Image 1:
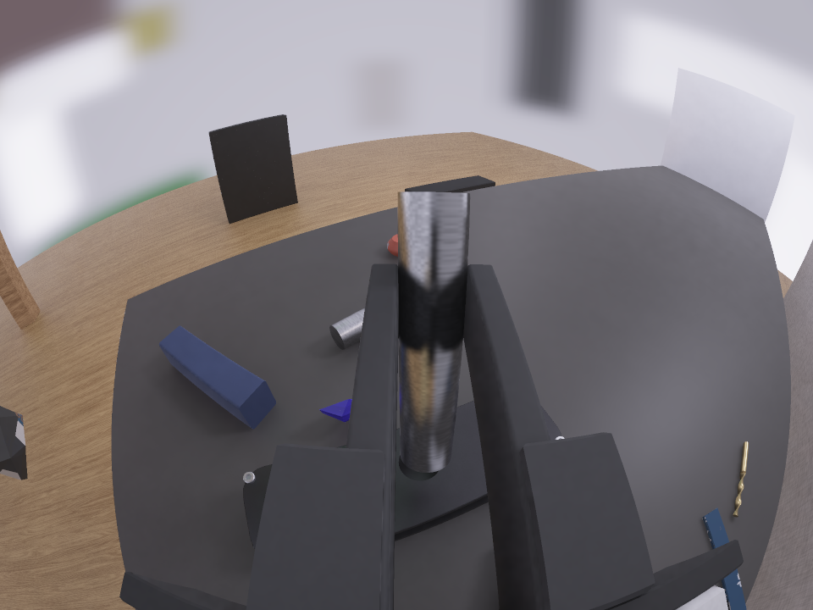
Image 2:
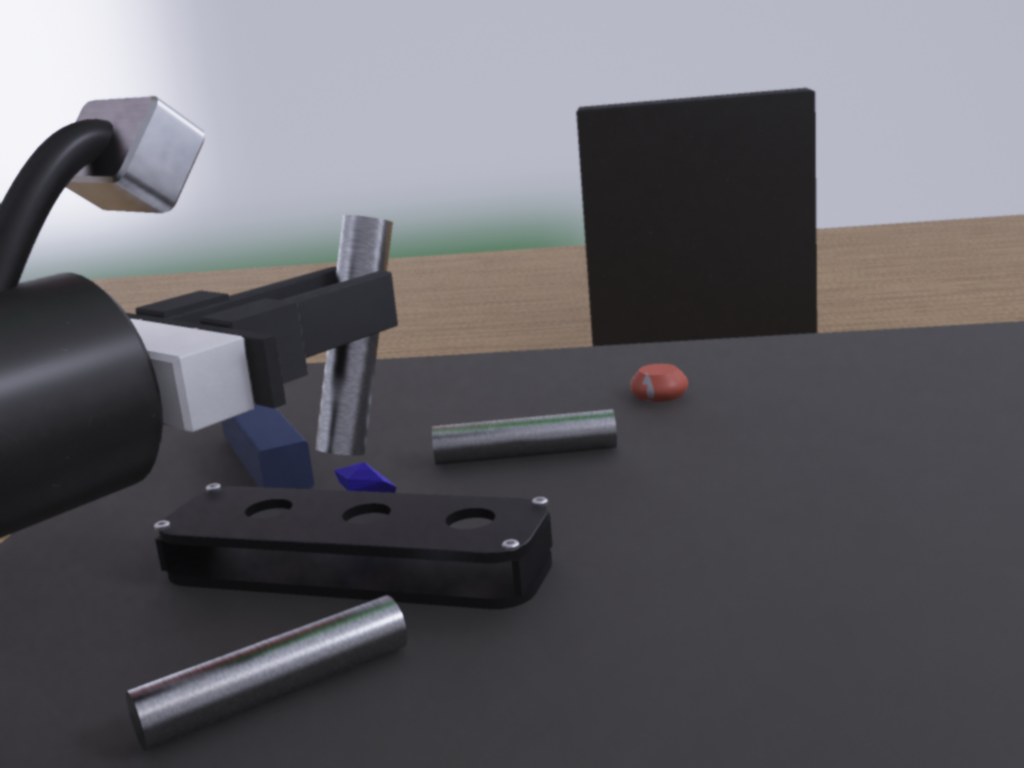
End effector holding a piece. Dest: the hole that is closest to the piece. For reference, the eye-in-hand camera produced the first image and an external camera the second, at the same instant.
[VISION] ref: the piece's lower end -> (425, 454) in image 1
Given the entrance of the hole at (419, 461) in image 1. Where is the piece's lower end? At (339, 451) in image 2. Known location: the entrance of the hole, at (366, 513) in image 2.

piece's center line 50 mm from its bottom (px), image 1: (430, 343)
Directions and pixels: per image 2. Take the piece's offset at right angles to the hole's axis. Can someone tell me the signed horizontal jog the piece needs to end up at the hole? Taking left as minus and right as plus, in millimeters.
+7.3 mm
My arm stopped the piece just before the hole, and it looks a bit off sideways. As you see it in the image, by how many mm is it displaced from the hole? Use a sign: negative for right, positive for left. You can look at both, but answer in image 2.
+7.3 mm
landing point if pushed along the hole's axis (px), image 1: (422, 480)
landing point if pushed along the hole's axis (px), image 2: (350, 522)
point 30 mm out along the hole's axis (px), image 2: (357, 448)
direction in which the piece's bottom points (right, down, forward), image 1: [0.00, 0.94, 0.34]
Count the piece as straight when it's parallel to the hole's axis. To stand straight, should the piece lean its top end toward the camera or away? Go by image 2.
toward
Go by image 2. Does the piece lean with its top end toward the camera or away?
away
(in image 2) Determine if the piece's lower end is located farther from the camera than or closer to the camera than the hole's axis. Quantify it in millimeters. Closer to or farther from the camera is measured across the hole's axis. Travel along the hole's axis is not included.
closer, 7.6 mm
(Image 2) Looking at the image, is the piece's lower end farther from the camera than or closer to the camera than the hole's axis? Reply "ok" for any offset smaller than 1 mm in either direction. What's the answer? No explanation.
closer
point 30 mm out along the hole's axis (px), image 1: (422, 434)
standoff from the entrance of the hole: 32.4 mm
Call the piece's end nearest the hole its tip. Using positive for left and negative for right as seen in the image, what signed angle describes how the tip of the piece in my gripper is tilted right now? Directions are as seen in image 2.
15°
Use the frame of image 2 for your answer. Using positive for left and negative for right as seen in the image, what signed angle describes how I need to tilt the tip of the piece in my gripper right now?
-15°
